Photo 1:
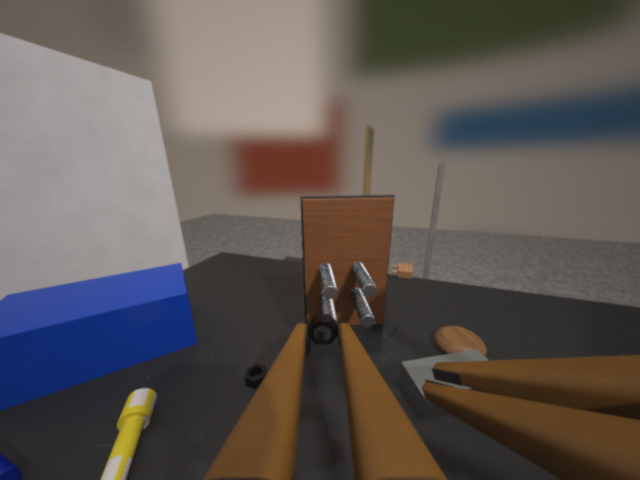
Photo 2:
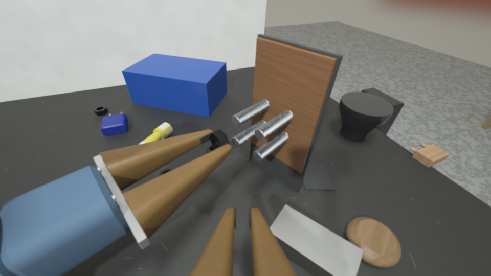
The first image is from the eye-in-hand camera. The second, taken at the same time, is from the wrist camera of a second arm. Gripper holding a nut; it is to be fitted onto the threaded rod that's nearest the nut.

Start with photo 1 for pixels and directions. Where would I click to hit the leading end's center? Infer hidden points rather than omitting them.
(322, 324)

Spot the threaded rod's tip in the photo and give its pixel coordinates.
(329, 323)

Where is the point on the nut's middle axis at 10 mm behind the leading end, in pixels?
(322, 333)

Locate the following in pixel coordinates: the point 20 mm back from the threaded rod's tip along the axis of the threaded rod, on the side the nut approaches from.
(332, 340)

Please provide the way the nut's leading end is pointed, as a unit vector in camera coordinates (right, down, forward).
[0.00, -0.32, 0.95]

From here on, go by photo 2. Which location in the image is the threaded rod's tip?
(235, 142)

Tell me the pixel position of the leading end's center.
(223, 138)

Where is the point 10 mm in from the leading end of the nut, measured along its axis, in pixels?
(215, 143)

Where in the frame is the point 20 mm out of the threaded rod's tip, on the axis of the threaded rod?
(221, 151)

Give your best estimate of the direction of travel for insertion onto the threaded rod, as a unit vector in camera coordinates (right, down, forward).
[0.70, -0.45, 0.55]

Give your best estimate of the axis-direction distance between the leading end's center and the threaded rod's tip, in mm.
10.9 mm

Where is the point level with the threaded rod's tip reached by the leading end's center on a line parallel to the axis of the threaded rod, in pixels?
(231, 134)

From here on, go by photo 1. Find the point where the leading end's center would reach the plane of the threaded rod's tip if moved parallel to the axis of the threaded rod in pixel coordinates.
(321, 316)

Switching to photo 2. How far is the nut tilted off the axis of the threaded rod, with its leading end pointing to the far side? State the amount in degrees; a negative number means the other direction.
-2
